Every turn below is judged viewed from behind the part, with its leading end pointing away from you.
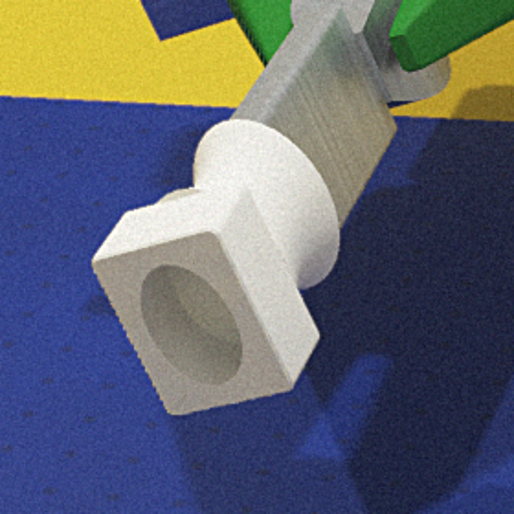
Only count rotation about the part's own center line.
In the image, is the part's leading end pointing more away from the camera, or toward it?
toward
